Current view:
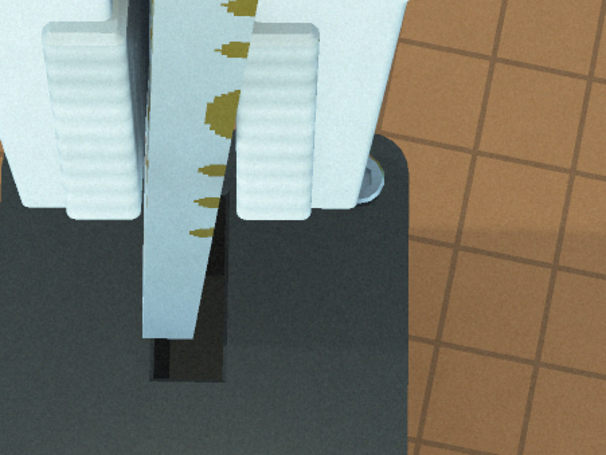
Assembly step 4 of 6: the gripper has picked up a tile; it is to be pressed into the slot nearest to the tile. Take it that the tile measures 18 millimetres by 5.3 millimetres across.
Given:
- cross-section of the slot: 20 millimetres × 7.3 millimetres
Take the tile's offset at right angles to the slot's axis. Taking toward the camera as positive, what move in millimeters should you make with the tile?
3.2 mm
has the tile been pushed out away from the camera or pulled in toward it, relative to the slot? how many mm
pushed out away from the camera, 3.2 mm
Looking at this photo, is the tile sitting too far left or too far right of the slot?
It's sitting too far left.
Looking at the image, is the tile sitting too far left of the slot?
Yes
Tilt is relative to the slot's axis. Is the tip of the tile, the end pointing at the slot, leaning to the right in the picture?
No
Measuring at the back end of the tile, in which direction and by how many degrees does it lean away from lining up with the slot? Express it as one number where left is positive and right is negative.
-4°
